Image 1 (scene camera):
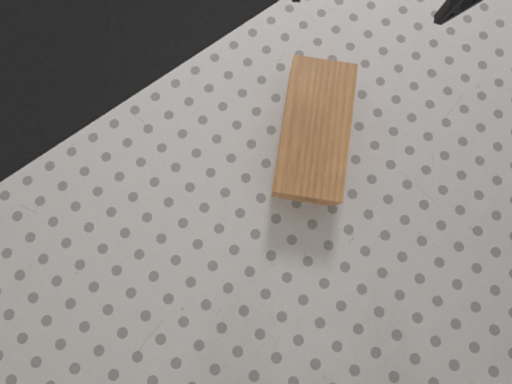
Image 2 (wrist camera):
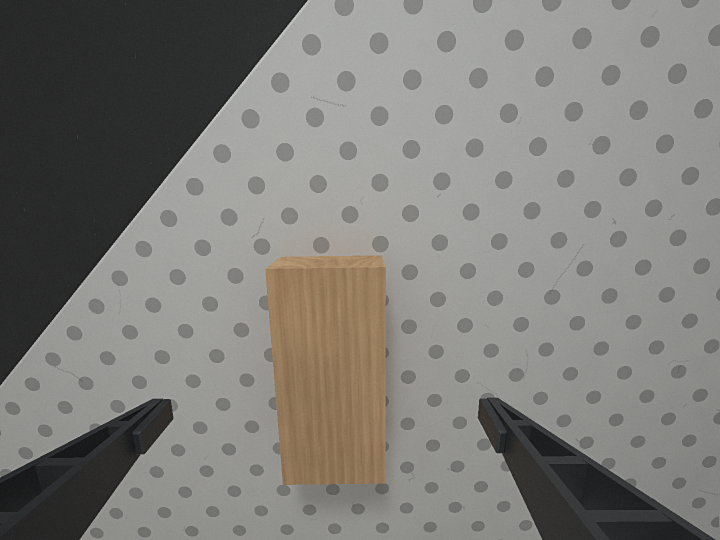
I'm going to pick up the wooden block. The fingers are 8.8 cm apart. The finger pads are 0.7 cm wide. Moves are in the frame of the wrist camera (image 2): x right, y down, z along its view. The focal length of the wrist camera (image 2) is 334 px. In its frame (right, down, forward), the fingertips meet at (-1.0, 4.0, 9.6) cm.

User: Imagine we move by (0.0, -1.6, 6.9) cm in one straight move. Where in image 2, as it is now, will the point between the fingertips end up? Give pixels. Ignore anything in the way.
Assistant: (339, 318)

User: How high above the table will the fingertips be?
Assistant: 5.0 cm

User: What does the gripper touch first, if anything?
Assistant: Nothing
